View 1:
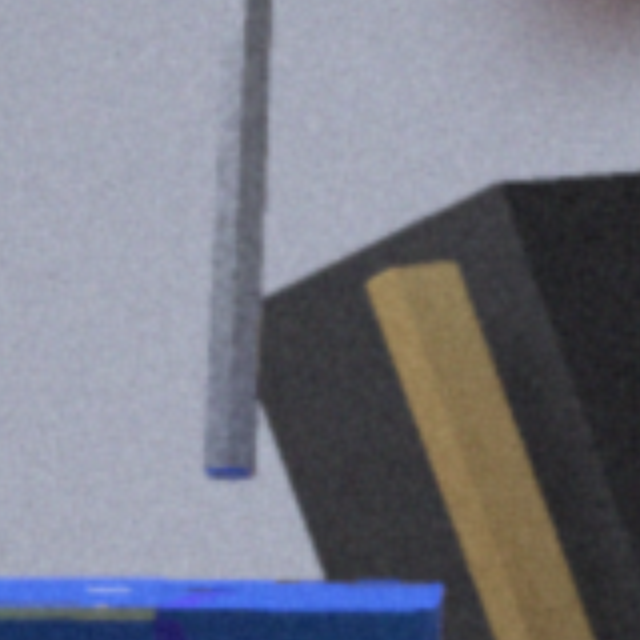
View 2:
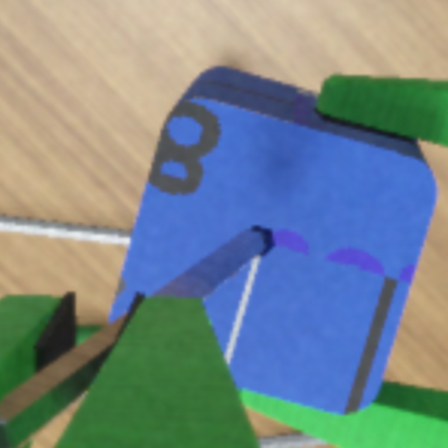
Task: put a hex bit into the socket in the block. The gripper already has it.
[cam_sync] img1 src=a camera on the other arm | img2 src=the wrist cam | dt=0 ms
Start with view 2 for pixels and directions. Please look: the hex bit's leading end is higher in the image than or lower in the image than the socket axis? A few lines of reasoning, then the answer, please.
Tip at [250, 243], socket at [258, 241]
Gap along the axis ≈ 8.3 mm
Pushed straight in, it lands at [253, 229]
Its miss has a component of 11.8 px toward the top of the picture
Scale that way ≈ 7.09 px/mm
Offset = 11.8 / 7.09 = 1.7 mm
Final answer: Higher
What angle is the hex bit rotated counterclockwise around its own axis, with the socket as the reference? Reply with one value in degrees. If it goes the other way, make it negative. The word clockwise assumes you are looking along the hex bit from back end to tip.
2
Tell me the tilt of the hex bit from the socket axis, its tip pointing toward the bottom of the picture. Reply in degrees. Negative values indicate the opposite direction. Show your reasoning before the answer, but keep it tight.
Tip at [250, 243]
50 mm back along its center line: [126, 336]
If it were straight, that would be at [226, 367]
The difference has a component of 28.4 px toward the top of the picture
At about 10.17 px/mm, that's 28.4 / 10.17 = 2.8 mm
Its back end leans asin(2.8 / 50) = 3° that way, so its tip points toward the bottom of the picture
Final answer: 3
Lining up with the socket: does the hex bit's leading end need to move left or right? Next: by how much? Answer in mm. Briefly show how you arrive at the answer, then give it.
Tip at [250, 243], socket at [258, 241]
Gap along the axis ≈ 8.3 mm
Pushed straight in, it lands at [253, 229]
Its miss has a component of 5.3 px left
Scale that way ≈ 7.3 px/mm
Offset = 5.3 / 7.3 = 0.7 mm
Final answer: Right, 0.7 mm
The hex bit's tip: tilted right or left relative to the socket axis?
Right
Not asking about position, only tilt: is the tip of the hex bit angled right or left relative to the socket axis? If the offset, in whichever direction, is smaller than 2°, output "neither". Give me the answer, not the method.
Right
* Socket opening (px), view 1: [206, 589]
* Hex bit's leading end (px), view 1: [229, 476]
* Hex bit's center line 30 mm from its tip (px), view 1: [244, 95]
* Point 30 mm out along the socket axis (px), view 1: [211, 179]
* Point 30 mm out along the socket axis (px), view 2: [248, 301]
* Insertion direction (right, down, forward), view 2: [-0.02, -0.12, 0.99]
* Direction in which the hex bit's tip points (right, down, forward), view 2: [0.17, -0.06, 0.98]
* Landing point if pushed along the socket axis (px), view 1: [228, 589]
